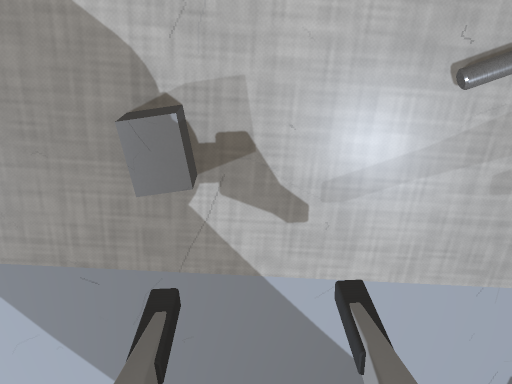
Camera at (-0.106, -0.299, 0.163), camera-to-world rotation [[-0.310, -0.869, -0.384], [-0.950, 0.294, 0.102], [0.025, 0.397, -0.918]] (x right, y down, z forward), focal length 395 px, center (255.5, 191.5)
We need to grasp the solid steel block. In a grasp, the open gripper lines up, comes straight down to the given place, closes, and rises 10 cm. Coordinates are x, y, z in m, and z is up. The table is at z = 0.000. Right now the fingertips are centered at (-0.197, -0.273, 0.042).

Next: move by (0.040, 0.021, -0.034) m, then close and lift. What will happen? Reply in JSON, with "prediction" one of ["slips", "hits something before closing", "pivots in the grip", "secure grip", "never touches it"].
{"prediction": "secure grip"}
